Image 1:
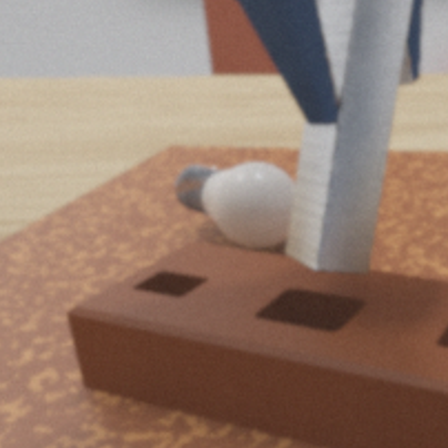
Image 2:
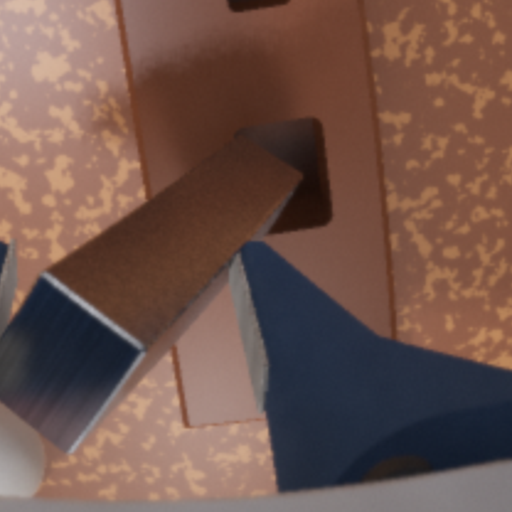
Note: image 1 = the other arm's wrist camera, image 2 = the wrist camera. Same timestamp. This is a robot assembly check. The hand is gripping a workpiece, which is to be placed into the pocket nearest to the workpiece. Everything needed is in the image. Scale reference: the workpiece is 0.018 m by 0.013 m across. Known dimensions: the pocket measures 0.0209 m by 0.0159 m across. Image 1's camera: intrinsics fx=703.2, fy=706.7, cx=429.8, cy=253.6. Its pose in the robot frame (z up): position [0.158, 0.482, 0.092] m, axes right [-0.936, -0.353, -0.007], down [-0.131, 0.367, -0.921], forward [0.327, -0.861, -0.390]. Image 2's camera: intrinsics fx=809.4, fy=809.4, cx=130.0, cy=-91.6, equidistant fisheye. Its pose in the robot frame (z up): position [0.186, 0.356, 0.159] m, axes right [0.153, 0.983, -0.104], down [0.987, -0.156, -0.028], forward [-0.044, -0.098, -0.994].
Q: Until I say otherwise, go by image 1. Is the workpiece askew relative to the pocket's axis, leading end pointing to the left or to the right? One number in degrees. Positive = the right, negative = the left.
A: -12.5

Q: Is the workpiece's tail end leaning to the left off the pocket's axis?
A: no

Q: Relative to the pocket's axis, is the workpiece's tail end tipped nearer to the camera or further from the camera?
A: further

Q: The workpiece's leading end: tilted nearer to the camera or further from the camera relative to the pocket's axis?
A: nearer

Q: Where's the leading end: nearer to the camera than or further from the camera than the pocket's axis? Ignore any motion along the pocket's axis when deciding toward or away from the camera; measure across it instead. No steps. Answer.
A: further

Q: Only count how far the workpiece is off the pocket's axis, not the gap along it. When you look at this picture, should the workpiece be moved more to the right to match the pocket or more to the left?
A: left

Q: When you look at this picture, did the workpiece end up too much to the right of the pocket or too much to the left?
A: right

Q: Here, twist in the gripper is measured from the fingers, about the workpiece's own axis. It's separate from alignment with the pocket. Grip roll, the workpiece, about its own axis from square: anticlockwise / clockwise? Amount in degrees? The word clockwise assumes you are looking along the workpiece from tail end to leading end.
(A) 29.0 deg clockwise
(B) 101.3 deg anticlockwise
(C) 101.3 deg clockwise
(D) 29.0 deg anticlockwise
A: A

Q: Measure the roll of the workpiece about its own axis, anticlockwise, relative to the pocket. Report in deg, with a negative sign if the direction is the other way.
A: -37.9
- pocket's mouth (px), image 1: [311, 308]
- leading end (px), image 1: [326, 264]
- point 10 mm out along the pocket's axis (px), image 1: [308, 266]
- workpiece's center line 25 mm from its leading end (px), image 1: [343, 152]
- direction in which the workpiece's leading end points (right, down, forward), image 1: [-0.16, 0.98, 0.12]
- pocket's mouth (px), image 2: [284, 178]
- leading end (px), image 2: [245, 196]
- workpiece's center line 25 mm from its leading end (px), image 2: [192, 246]
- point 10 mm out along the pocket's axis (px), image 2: [288, 196]
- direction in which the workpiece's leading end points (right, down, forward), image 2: [0.42, 0.04, 0.91]
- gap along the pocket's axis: 7.6 mm
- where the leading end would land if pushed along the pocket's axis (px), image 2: [244, 182]
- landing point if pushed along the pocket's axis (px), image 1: [328, 295]

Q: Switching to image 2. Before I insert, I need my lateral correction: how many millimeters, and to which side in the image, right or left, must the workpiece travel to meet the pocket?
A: 7.1 mm, right
